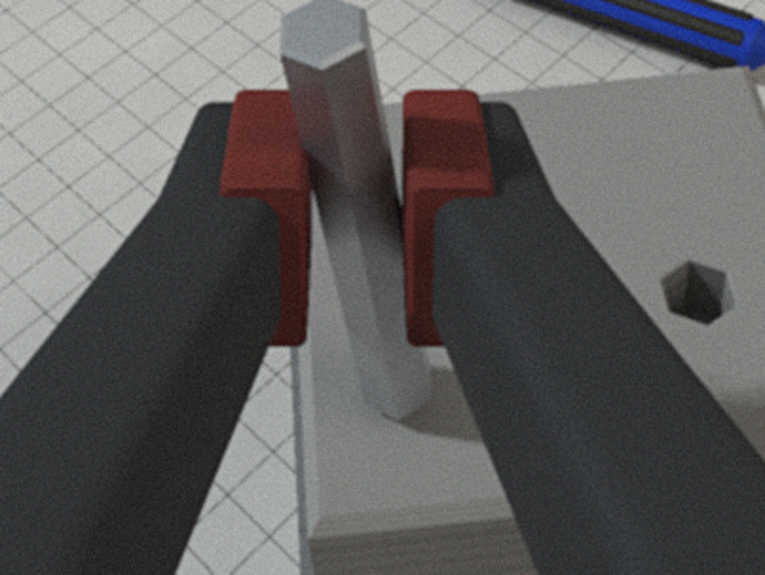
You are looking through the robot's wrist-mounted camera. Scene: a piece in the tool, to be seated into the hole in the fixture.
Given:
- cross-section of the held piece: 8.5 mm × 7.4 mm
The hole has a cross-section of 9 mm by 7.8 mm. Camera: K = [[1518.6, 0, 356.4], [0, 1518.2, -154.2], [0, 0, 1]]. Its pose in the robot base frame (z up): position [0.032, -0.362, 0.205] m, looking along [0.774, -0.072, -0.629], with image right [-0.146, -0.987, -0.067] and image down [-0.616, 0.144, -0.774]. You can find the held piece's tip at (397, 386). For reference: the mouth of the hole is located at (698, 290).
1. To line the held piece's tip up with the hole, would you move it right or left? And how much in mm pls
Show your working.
Lower end at (397, 386), hole at (698, 290)
Gap along the axis ≈ 1.8 mm
Pushed straight in, it lands at (398, 395)
Its miss has a component of 297.3 px left
Scale that way ≈ 8.79 px/mm
Offset = 297.3 / 8.79 = 33.8 mm
=> right, 33.8 mm
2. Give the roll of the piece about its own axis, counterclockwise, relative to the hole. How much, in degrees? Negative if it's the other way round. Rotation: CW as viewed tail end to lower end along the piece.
-5
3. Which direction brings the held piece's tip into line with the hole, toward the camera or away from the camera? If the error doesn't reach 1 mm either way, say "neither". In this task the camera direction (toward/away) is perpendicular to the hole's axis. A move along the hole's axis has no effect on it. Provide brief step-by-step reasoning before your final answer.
Lower end at (397, 386), hole at (698, 290)
Gap along the axis ≈ 1.8 mm
Pushed straight in, it lands at (398, 395)
Its miss has a component of 124.9 px toward the camera
Scale that way ≈ 7.68 px/mm
Offset = 124.9 / 7.68 = 16.3 mm
=> away
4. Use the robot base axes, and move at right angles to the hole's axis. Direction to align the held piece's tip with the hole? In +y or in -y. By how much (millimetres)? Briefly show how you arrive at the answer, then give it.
Move right ≈ 33.8 mm, along [-0.27, -0.96, 0.00]
Move away from the camera ≈ 16.3 mm, along [0.96, -0.27, 0.00]
y: 33.8 × -0.96 + 16.3 × -0.27 = -36.8 mm
=> -y, 36.8 mm
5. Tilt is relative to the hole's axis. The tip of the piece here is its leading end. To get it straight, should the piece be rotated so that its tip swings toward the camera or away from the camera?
Toward the camera
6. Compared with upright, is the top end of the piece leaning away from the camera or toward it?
toward
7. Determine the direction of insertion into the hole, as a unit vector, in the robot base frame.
[0.00, 0.00, -1.00]
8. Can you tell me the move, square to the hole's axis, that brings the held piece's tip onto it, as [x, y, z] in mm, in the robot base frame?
[6.7, -36.9, 0.0]
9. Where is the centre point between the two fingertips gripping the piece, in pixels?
(356, 165)
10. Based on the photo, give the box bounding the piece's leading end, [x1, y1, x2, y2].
[369, 357, 426, 415]
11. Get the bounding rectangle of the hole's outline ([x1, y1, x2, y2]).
[662, 260, 735, 322]
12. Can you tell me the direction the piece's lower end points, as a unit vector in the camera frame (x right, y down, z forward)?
[0.12, 0.74, 0.66]
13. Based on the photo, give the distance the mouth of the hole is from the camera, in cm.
19.0 cm
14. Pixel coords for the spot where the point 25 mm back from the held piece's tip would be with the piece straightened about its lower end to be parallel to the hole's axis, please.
(385, 250)
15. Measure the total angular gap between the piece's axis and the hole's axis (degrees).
4°
